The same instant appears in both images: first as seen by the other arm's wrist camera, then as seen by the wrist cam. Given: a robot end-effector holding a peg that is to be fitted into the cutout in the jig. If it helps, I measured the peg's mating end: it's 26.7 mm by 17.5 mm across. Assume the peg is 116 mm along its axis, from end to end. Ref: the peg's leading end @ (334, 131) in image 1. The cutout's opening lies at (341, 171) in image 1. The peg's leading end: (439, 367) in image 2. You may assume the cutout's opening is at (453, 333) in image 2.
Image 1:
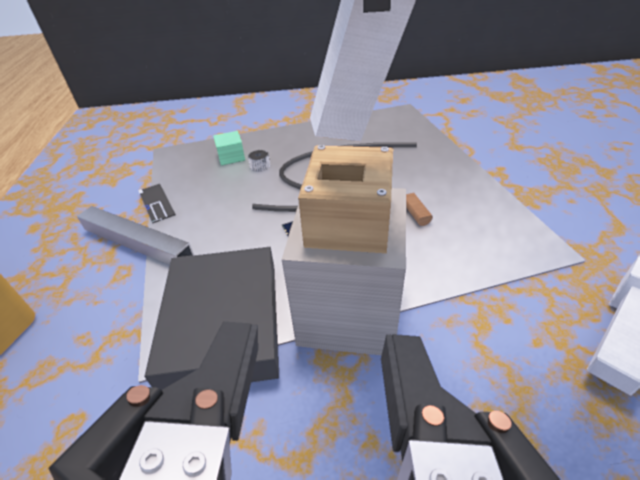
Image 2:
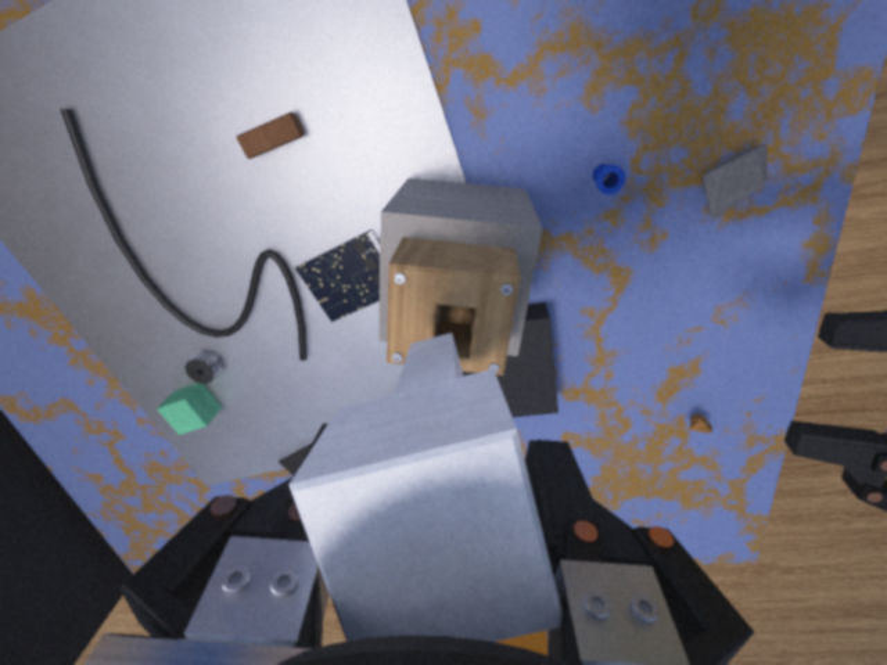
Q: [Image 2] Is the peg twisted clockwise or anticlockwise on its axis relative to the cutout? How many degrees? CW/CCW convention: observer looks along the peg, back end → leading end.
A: anticlockwise, 20 degrees
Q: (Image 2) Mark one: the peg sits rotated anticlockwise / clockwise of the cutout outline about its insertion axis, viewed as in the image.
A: anticlockwise
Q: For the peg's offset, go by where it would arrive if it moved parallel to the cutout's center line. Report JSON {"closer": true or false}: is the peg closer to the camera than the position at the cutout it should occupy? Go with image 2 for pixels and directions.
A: {"closer": false}
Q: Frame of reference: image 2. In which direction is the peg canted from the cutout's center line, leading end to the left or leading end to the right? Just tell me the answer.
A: left
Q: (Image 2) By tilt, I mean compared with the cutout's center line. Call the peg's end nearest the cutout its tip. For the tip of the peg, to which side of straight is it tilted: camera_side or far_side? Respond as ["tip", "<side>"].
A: ["tip", "far_side"]
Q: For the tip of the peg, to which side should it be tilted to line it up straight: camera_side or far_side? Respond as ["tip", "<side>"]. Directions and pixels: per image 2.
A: ["tip", "camera_side"]
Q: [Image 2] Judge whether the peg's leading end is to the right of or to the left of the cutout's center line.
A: left
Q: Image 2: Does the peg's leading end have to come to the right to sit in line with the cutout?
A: yes
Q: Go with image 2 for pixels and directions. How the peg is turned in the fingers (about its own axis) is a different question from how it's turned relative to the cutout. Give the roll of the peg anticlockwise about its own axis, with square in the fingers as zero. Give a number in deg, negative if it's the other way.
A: 19
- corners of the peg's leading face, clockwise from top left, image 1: (312, 121), (351, 126), (357, 141), (316, 137)
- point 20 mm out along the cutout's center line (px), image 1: (340, 141)
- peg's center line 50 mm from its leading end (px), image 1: (363, 42)
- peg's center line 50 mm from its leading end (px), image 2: (438, 411)
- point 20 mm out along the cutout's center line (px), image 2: (451, 356)
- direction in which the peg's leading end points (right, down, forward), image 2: [0.00, -0.20, 0.98]
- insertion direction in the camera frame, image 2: [0.08, -0.48, 0.87]
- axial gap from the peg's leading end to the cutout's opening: 0.0237 m
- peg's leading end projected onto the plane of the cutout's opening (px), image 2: (443, 339)
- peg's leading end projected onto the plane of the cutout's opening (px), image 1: (335, 167)
